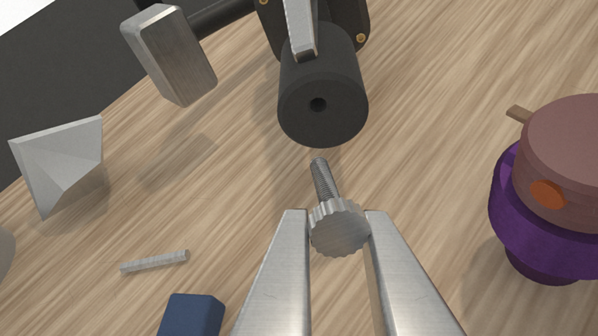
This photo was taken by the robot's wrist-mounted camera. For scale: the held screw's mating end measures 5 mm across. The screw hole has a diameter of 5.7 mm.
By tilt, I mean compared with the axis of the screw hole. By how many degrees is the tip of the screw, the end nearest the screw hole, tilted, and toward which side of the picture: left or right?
7° to the left
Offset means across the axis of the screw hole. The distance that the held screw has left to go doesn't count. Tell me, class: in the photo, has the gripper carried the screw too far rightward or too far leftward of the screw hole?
It has carried it too far leftward.
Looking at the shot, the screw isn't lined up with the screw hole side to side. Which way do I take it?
Right
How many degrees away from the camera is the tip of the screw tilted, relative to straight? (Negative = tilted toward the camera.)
13°
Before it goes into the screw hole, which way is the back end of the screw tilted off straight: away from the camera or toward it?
The back end is tilted 13° toward the camera.
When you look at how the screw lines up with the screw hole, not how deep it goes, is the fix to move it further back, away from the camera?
Yes
